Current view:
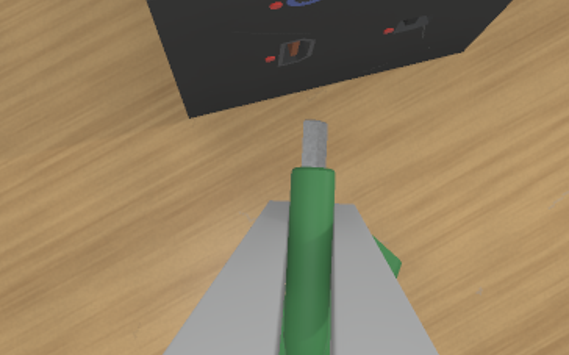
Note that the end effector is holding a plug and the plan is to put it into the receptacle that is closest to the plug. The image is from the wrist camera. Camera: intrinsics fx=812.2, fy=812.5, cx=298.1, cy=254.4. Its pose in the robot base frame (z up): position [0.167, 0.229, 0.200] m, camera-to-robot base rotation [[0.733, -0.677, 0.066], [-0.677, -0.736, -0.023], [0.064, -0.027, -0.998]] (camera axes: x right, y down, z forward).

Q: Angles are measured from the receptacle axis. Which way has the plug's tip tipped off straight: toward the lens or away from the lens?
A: Away from the lens, by 3°.

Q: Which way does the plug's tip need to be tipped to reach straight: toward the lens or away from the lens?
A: Toward the lens, by 3°.

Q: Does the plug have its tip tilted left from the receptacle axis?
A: No

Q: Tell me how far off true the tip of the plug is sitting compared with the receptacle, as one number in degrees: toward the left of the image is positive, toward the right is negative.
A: -17°

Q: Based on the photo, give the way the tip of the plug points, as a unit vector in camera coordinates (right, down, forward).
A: [0.05, -1.00, 0.05]

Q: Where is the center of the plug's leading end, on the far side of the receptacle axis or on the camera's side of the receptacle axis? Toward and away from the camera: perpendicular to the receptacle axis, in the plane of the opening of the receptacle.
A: Camera's side

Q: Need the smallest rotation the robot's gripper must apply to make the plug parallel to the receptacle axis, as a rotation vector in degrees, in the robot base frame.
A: [1, 0, 17]

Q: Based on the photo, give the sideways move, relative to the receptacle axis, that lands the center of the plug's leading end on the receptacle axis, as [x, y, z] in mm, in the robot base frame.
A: [0.6, -0.3, -4.7]

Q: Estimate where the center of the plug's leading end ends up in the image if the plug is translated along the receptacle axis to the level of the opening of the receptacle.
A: (294, 45)

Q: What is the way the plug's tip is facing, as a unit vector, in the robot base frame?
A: [0.71, 0.70, -0.02]

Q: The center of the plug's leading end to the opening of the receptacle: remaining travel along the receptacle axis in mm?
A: 16.3 mm

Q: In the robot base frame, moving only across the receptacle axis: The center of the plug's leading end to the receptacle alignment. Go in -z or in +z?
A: -z

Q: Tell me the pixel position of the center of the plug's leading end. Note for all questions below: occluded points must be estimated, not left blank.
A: (315, 127)

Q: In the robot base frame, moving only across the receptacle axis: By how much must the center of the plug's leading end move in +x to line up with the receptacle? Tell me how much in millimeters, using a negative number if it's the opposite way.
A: 0.6

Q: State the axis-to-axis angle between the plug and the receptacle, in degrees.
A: 17°
